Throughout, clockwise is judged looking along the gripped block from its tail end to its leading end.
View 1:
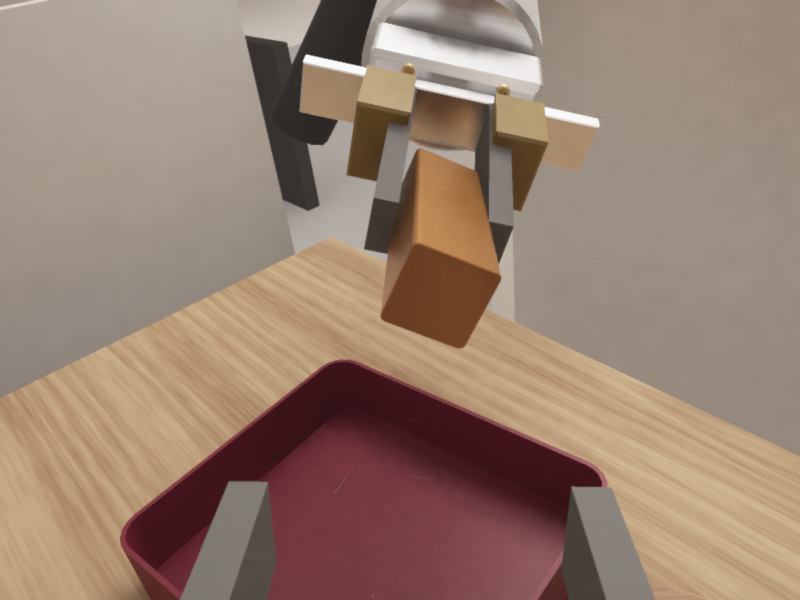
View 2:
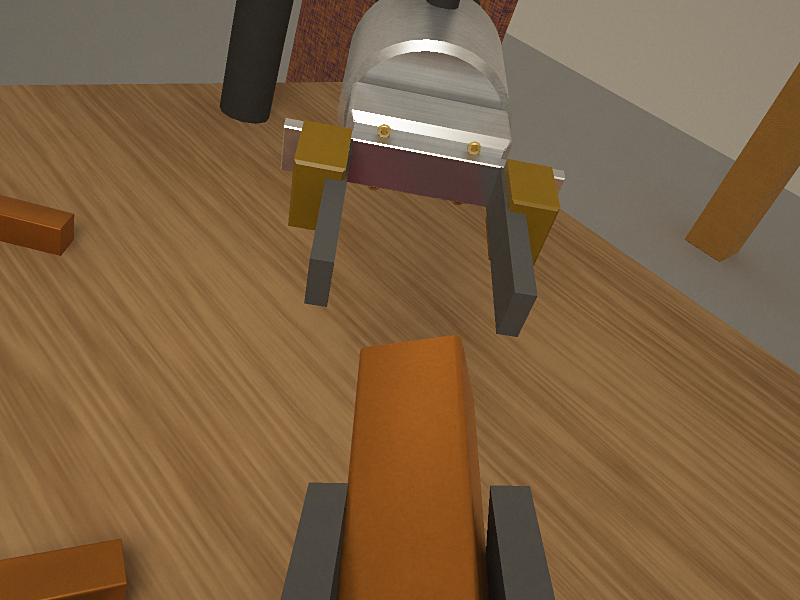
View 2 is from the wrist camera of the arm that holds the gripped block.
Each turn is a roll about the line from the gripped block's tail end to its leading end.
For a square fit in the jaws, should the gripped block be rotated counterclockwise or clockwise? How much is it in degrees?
11 deg clockwise
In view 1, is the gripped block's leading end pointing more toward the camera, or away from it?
toward
